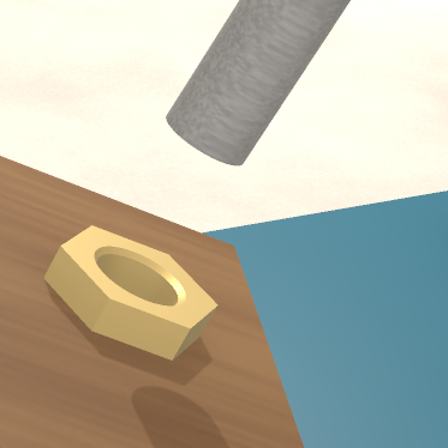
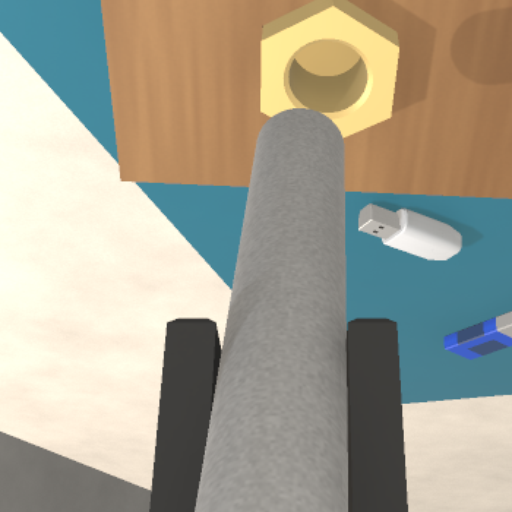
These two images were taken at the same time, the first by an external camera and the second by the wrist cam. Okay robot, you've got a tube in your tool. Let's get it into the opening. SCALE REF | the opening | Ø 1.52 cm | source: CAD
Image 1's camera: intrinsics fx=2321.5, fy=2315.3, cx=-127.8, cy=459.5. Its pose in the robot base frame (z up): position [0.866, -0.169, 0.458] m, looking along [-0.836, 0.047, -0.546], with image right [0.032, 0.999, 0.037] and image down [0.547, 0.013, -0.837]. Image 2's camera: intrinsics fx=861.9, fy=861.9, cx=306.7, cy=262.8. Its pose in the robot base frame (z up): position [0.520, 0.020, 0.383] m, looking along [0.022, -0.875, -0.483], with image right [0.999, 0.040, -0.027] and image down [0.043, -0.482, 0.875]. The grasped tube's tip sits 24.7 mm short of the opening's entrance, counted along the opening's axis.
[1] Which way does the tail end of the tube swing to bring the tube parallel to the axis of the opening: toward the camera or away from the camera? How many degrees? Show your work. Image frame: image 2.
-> If it were straight, the tube would be seen about 32° from end-on
It's seen about 28° from end-on
Its tail end leans 32 - 28 = 4° toward the camera, so its tip points away from the camera
Final answer: away, 4 degrees
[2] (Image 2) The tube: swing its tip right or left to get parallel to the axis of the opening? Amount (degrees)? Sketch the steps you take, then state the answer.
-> Tip at [300, 148]
50 mm back along its center line: [285, 342]
If it were straight, that would be at [293, 365]
The difference has a component of 7.8 px left
At about 8.13 px/mm, that's 7.8 / 8.13 = 1.0 mm
Its tail end leans asin(1.0 / 50) = 1° that way, so its tip points right
Final answer: left, 1 degree
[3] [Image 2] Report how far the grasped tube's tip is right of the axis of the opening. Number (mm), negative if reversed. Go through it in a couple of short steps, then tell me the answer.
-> Tip at [300, 148], opening at [328, 80]
Gap along the axis ≈ 24.7 mm
Pushed straight in, it lands at [302, 78]
Its miss has a component of 25.6 px left
Scale that way ≈ 5.24 px/mm
Offset = 25.6 / 5.24 = 4.9 mm
Final answer: -4.9
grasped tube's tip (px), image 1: [205, 139]
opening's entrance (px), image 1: [140, 275]
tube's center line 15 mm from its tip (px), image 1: [254, 62]
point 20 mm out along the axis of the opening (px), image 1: [195, 176]
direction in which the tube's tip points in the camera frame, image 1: [-0.47, 0.76, 0.45]
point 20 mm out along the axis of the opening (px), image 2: [329, 135]
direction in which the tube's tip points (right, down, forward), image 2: [0.03, -0.58, 0.81]
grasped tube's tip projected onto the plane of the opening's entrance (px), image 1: [136, 262]
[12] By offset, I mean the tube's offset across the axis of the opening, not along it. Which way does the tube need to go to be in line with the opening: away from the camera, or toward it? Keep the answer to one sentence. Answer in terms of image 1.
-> It needs to go toward the camera.
